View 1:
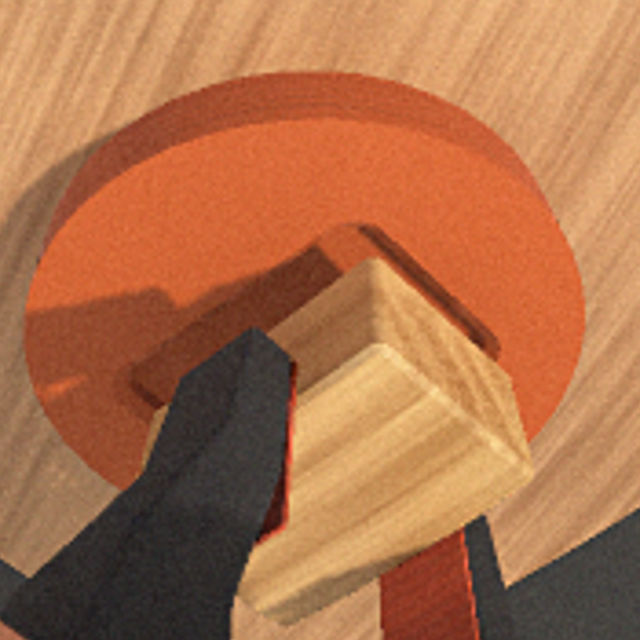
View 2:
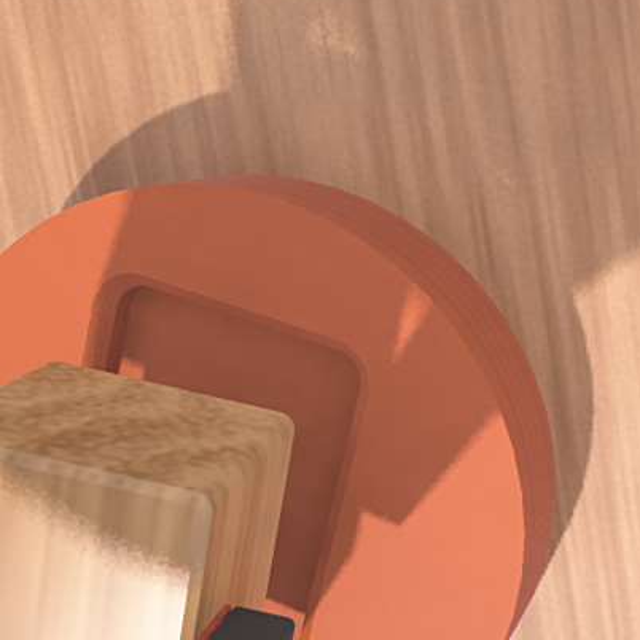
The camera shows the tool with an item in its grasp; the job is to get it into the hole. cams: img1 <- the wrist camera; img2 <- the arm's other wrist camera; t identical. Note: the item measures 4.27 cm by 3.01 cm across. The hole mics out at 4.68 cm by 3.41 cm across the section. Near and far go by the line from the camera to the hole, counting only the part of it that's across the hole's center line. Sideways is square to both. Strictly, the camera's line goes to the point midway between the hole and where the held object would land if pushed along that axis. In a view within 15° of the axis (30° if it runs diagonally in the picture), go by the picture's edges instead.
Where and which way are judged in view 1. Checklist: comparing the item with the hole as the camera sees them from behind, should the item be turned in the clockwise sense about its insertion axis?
Yes

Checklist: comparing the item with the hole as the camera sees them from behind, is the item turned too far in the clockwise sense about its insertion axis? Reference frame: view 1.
No

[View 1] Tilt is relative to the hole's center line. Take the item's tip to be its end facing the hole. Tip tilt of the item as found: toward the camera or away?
As found, the tip is tilted 7° away from the camera.

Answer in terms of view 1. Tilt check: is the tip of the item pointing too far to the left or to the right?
right

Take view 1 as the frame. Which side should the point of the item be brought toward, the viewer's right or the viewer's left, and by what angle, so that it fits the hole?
The viewer's left, 4°

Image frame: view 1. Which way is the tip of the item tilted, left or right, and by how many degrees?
Right, 4 degrees

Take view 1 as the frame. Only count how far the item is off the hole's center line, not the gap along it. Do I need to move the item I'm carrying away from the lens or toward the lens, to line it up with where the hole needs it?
I need to move it away from the lens.

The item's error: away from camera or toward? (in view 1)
Toward the camera.

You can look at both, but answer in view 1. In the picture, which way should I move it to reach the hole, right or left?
left

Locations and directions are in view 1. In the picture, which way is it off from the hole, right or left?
right

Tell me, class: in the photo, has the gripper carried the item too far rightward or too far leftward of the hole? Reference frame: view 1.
It has carried it too far rightward.
